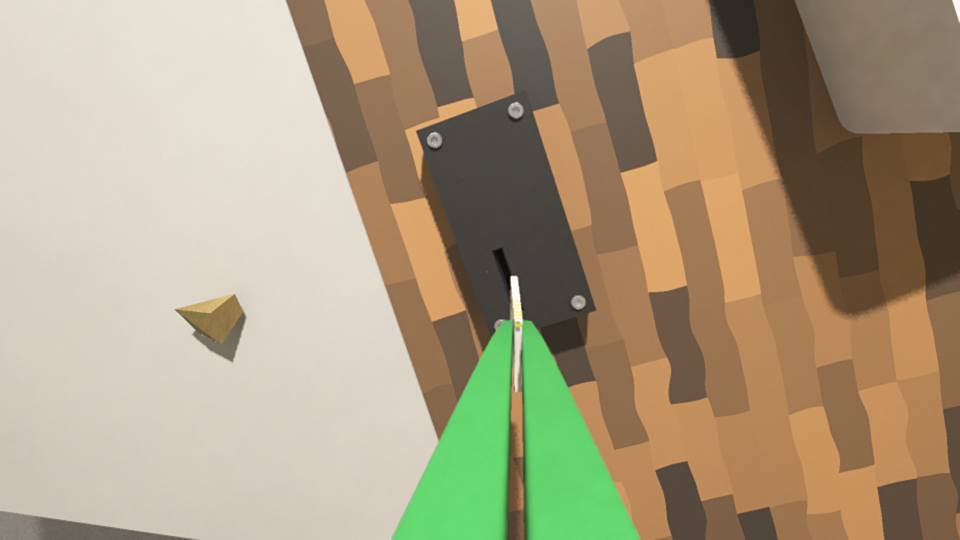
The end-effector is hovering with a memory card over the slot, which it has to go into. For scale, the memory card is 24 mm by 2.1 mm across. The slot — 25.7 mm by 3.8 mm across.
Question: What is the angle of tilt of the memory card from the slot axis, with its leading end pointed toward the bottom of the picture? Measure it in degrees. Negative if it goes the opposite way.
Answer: -9
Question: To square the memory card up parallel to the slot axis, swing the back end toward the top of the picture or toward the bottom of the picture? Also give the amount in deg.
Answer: 9° up
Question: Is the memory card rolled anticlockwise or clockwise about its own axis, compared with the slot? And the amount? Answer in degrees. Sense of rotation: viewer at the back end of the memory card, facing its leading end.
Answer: 19° clockwise
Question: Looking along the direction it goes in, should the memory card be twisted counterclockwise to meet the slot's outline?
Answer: Yes.
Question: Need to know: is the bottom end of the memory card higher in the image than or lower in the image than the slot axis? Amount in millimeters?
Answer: 4.2 mm lower
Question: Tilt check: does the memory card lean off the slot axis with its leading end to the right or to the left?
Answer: left
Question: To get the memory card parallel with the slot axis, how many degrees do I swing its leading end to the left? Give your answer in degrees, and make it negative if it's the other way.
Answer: -3
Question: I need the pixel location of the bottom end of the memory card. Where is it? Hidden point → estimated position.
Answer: (513, 308)
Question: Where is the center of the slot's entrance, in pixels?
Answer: (508, 281)
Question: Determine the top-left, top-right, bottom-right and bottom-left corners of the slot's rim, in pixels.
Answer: (492, 251), (501, 248), (523, 311), (514, 314)
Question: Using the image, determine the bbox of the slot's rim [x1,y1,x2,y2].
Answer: [492, 248, 523, 314]
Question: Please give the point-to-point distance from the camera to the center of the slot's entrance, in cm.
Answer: 20.9 cm
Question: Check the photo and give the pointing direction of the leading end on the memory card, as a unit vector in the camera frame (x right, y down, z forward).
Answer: [0.02, -0.37, 0.93]
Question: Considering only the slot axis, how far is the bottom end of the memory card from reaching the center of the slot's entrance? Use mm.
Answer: Hard to tell from nearly end-on: probably 6 to 28 mm. A look from the side would help.
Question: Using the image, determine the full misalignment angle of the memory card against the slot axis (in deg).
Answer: 9
